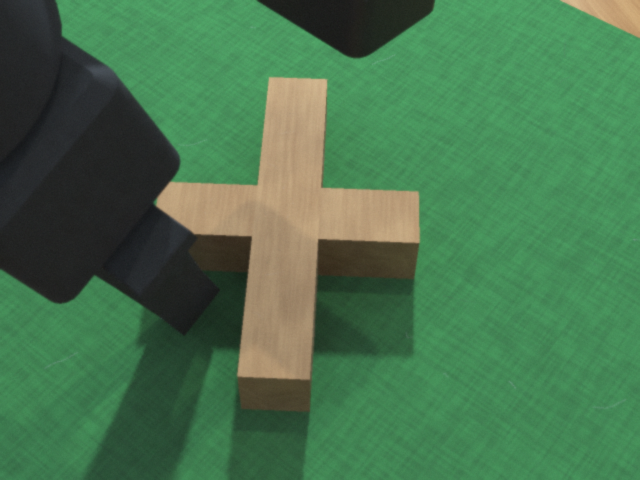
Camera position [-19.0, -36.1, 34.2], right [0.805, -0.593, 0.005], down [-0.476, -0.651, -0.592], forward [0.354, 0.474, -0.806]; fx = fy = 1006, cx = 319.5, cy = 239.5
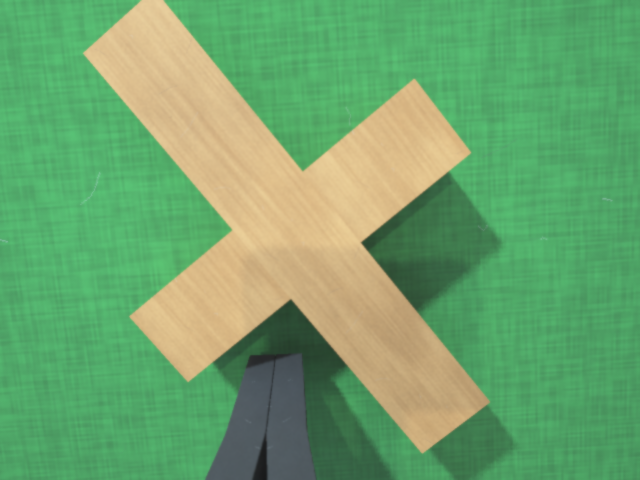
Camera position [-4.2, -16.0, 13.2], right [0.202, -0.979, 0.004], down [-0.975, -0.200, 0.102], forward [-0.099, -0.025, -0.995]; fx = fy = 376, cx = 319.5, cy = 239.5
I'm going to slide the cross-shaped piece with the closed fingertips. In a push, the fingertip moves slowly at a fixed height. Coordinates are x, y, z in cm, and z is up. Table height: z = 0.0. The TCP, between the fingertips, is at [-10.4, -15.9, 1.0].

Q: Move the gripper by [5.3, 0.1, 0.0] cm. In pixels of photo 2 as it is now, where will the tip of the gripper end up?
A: [306, 225]

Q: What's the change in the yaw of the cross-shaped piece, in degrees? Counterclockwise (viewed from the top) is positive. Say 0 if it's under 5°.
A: 0

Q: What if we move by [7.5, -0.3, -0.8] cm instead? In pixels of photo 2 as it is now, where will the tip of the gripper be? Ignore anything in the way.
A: [332, 163]
